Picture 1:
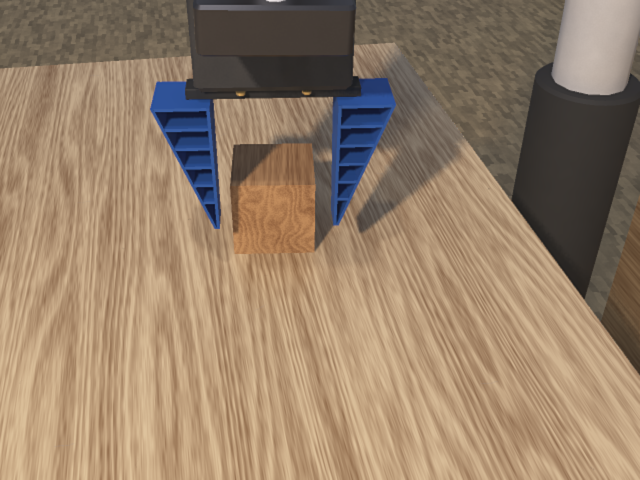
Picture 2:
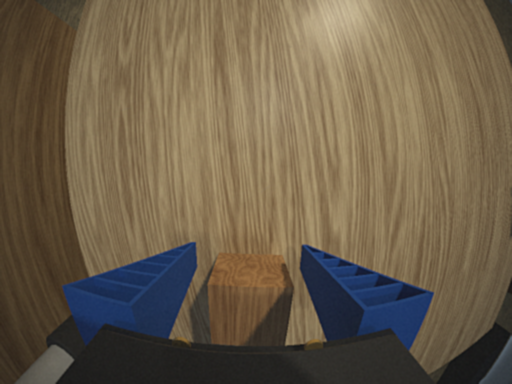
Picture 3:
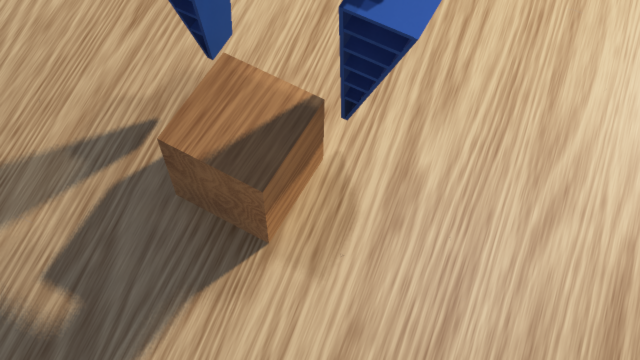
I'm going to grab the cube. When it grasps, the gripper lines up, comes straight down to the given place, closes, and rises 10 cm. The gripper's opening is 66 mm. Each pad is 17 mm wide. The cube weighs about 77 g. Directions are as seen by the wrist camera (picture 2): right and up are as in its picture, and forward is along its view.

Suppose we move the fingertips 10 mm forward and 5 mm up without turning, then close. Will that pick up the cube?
No

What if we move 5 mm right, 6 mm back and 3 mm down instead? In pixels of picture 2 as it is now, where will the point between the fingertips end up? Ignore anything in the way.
(257, 264)

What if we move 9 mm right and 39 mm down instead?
(262, 310)

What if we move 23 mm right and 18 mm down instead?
(283, 283)

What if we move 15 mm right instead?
(273, 256)

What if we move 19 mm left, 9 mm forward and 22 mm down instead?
(221, 282)
